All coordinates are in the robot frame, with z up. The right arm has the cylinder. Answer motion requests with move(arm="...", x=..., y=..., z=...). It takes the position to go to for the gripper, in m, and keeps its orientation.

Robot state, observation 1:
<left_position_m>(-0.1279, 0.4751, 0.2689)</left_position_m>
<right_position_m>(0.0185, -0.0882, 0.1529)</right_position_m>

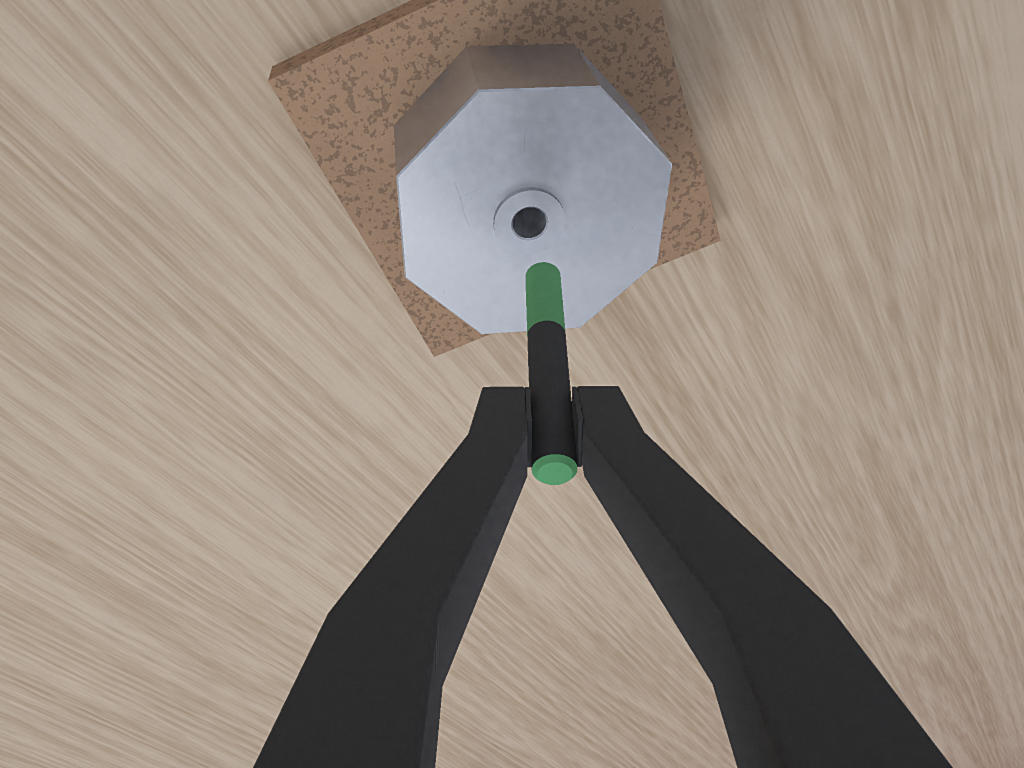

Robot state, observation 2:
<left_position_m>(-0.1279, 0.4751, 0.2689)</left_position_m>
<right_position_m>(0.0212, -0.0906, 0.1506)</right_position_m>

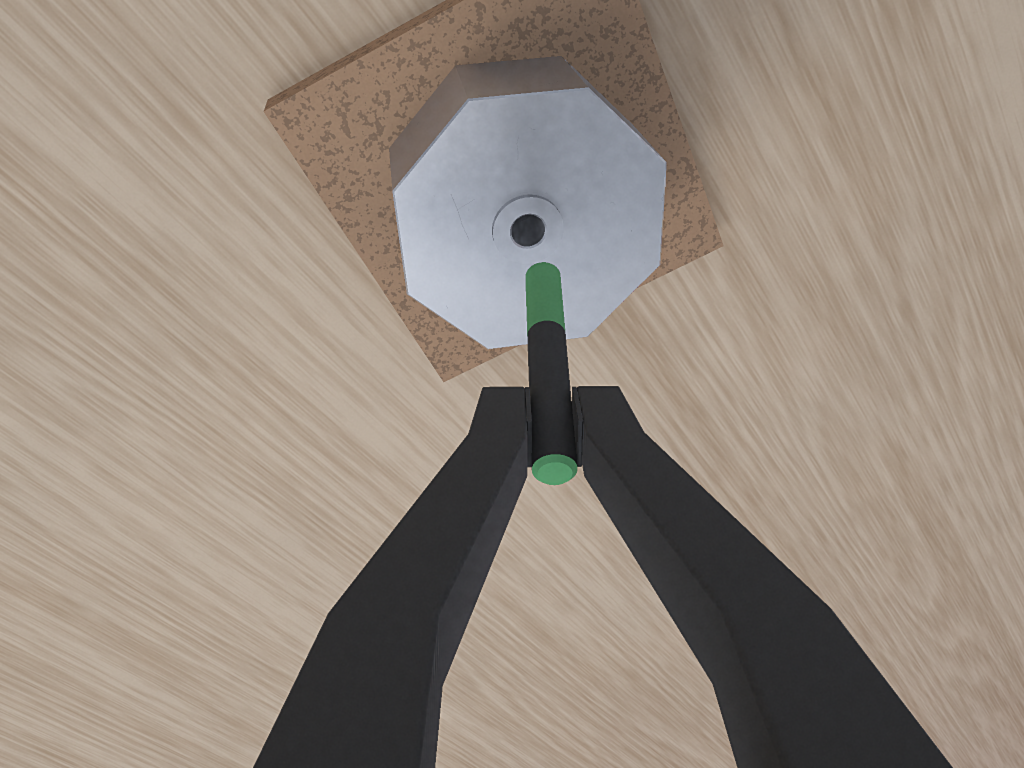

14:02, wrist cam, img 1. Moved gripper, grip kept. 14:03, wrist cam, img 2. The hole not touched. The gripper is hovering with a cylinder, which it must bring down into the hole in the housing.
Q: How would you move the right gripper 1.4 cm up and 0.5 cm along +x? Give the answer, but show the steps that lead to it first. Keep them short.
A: Now at (0.0212, -0.0906, 0.1506)
Move by (0.0050, 0.0000, 0.0140)
x: 0.0212 + 0.0050 = 0.0262
y: -0.0906 + 0.0000 = -0.0906
z: 0.1506 + 0.0140 = 0.1646
Answer: move(arm="right", x=0.0262, y=-0.0906, z=0.1646)

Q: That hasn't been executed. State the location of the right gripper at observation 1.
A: (0.0185, -0.0882, 0.1529)
